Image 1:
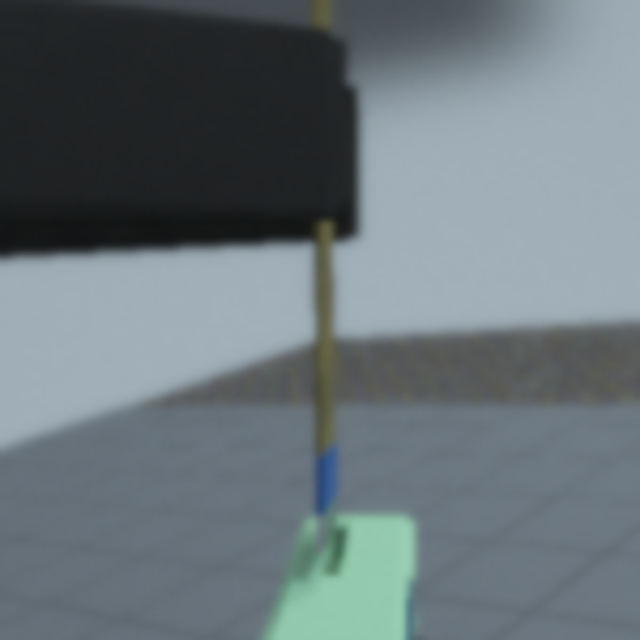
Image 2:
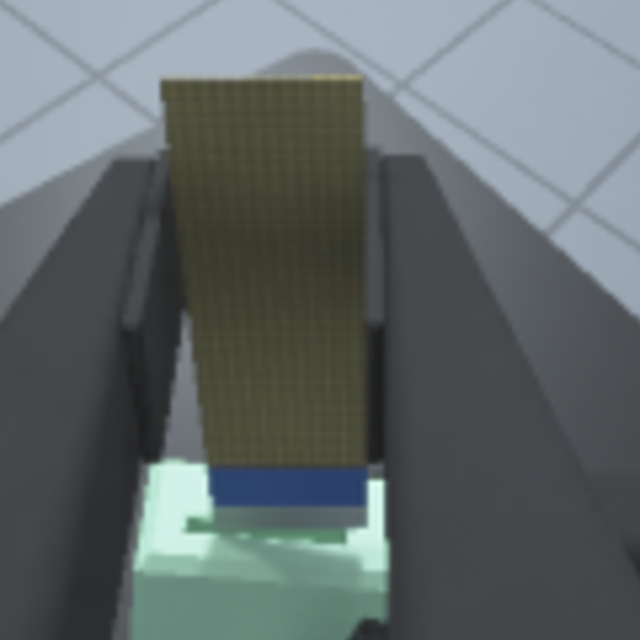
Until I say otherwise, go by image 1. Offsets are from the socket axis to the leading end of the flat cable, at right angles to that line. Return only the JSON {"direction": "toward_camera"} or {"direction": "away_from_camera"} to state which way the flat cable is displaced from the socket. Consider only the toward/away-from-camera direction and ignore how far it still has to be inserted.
{"direction": "toward_camera"}
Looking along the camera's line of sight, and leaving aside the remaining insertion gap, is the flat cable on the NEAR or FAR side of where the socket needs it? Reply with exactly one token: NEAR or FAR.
NEAR
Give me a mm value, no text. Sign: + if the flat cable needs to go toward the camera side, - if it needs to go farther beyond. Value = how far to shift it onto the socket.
-2.4
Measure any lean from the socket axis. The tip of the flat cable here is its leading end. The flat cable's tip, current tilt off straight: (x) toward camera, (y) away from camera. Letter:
x
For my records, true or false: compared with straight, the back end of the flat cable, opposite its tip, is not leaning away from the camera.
False
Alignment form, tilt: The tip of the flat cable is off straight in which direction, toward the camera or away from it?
The tip is off straight by 8° toward the camera.
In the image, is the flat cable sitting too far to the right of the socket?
No
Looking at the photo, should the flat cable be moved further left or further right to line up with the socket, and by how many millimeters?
Further right, 0.9 mm
